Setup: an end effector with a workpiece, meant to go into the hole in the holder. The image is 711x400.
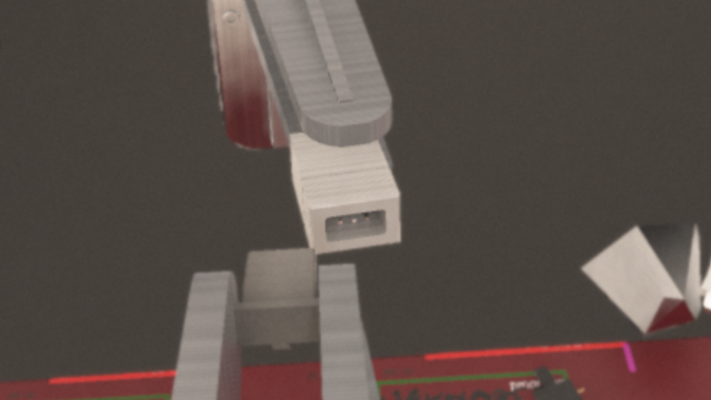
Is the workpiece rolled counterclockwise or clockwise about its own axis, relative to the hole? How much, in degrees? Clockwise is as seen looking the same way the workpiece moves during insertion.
0.0 degrees
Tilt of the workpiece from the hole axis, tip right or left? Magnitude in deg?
Right, 6.0 degrees
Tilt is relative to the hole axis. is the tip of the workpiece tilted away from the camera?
yes
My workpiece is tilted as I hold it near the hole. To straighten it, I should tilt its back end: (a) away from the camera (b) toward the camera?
a
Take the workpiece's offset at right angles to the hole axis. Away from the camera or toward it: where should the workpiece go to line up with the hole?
Away from it
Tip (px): (282, 263)
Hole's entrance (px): (355, 225)
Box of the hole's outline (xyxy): [324, 209, 386, 242]
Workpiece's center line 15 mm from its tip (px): (279, 313)
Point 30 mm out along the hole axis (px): (396, 351)
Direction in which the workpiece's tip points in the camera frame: [0.01, -0.20, 0.98]
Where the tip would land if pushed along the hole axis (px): (266, 189)
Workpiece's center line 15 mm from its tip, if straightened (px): (297, 334)
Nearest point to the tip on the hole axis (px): (380, 301)
